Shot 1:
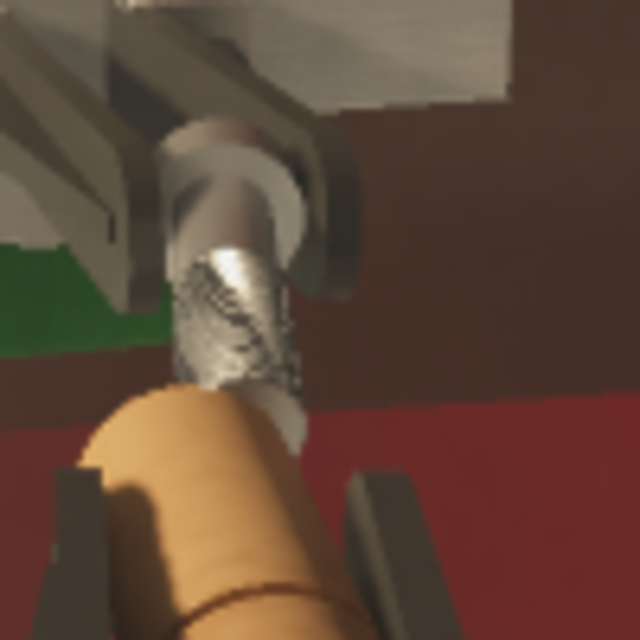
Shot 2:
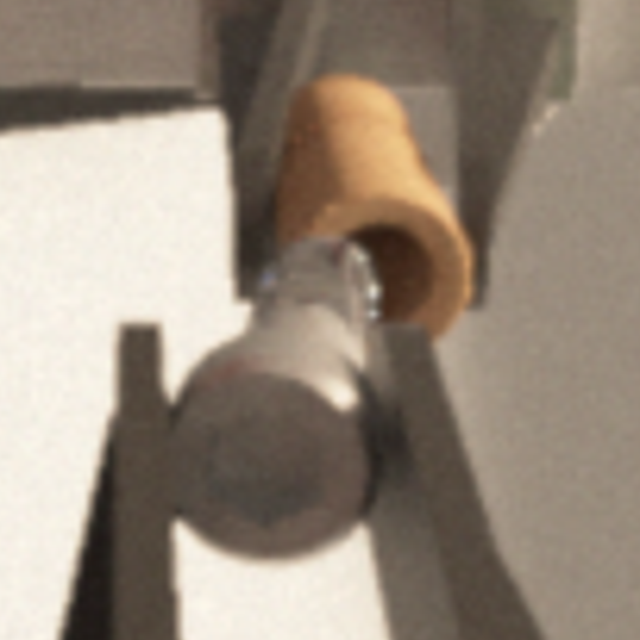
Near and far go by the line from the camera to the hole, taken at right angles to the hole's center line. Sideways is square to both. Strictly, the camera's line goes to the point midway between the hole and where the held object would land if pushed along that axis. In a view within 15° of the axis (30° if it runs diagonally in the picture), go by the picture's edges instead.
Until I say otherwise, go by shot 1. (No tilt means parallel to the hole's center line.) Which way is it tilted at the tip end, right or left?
left

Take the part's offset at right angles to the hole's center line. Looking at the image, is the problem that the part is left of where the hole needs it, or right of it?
It's right of it.

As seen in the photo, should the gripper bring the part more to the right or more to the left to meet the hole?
It should bring it more to the left.

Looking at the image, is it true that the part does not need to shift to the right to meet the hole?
Yes
